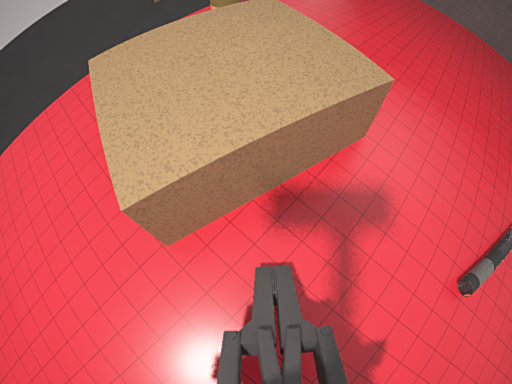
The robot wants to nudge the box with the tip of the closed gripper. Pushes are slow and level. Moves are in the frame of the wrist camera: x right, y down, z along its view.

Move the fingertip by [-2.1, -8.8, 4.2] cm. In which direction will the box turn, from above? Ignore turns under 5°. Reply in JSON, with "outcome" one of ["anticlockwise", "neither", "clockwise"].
{"outcome": "neither"}

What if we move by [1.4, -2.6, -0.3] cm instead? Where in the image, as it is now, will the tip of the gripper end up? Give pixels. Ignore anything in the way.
[297, 231]

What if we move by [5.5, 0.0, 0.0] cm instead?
[358, 269]

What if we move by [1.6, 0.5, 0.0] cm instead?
[297, 281]
